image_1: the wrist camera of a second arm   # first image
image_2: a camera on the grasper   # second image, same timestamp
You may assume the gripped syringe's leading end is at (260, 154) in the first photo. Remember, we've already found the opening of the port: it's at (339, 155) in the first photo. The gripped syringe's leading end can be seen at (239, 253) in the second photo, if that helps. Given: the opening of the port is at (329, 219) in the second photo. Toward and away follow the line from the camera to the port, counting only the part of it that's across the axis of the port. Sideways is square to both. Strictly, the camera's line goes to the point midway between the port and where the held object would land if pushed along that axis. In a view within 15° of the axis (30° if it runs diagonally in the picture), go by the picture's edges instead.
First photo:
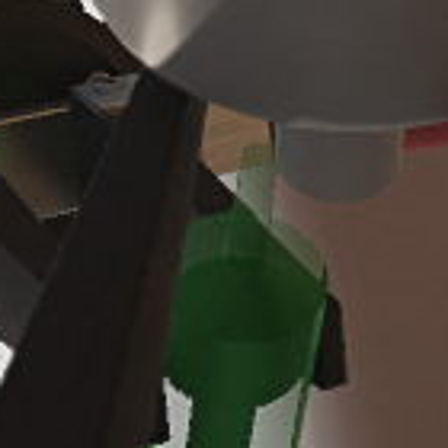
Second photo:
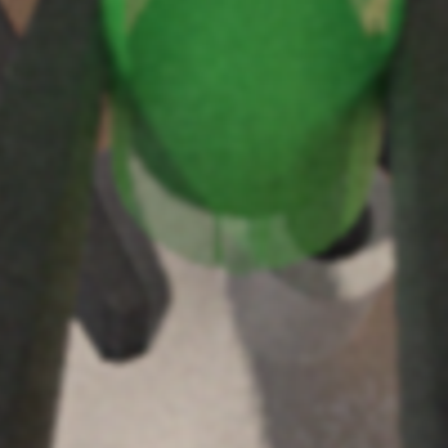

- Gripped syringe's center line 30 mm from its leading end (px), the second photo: (248, 71)
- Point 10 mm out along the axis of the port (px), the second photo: (353, 171)
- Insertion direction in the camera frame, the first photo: [0.06, -0.77, -0.64]
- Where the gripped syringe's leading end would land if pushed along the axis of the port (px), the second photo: (238, 255)
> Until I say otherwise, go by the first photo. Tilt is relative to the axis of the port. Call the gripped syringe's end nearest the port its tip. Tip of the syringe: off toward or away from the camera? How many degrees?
Away, 6°
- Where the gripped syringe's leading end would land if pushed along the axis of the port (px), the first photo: (260, 151)
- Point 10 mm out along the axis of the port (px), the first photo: (336, 215)
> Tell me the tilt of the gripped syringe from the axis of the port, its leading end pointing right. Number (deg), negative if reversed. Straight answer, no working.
6
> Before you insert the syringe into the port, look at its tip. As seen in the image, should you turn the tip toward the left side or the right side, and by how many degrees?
The left side, 6 degrees
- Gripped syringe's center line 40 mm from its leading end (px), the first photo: (225, 398)
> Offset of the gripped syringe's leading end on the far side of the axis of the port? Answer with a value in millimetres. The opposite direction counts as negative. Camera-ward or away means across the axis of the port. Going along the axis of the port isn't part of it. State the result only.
0
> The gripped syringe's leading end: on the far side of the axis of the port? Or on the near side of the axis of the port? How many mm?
0 mm
